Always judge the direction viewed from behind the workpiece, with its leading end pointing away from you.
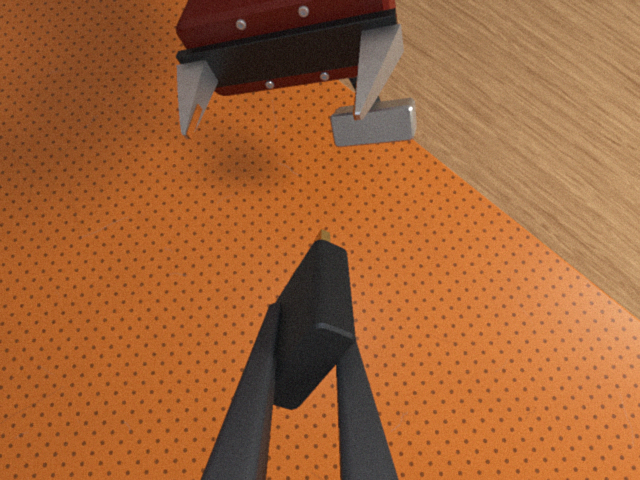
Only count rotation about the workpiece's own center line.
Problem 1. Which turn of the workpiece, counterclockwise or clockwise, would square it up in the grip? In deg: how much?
counterclockwise, 30 degrees

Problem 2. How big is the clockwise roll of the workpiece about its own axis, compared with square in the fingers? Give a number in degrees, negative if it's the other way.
30
